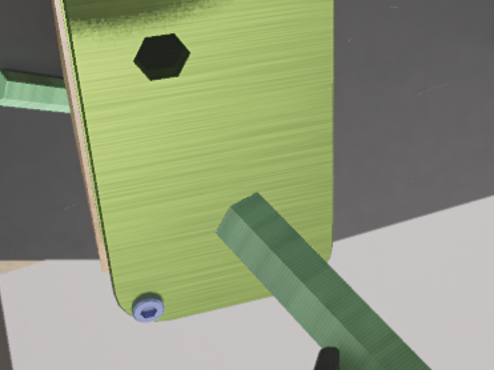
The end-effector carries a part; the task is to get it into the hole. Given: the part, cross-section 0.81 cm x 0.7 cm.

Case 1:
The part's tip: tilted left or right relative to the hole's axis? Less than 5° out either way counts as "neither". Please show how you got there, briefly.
Tip at (241, 216)
20 mm back along its center line: (348, 328)
If it were straight, that would be at (287, 329)
The difference has a component of 58.9 px right
At about 9.21 px/mm, that's 58.9 / 9.21 = 6.4 mm
Its back end leans asin(6.4 / 20) = 19° that way, so its tip points left
=> Left
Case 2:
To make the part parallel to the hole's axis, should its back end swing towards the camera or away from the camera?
Towards
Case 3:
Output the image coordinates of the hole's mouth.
(162, 57)
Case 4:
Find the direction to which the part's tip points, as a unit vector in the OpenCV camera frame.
[-0.67, -0.60, 0.44]
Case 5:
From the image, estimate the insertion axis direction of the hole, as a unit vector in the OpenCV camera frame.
[-0.36, -0.54, 0.76]
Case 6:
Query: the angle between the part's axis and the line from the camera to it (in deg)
61
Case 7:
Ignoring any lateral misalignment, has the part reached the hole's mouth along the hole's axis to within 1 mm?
No
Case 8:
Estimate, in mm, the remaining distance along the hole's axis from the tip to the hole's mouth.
43.1 mm
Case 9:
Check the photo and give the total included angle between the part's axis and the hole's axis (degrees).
26
